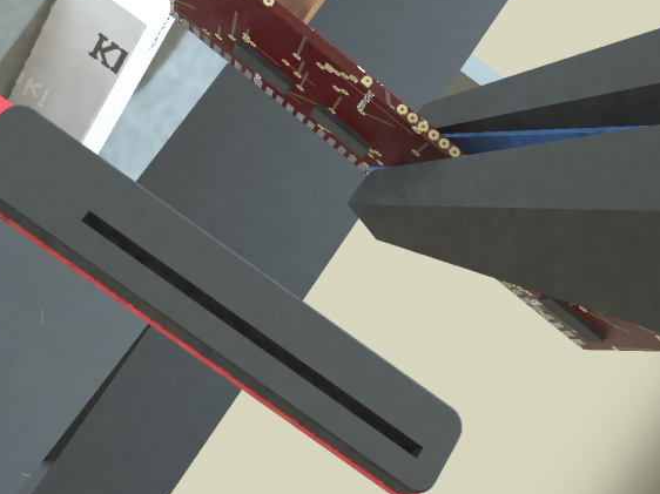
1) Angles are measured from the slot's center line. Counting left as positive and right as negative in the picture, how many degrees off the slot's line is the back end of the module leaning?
7°

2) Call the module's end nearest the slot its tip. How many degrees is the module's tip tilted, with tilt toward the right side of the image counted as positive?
7°

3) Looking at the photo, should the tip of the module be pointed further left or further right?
It should be pointed further left.

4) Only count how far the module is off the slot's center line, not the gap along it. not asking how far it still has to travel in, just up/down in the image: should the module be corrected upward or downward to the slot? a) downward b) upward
a

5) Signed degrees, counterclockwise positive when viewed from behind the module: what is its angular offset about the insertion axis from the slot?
-3

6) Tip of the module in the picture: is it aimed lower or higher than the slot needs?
higher

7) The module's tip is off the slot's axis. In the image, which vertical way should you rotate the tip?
Down

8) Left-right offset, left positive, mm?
-6.8 mm

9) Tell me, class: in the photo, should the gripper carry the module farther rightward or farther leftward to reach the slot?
It should carry it farther leftward.

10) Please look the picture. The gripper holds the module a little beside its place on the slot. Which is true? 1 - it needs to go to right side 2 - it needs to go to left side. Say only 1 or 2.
2
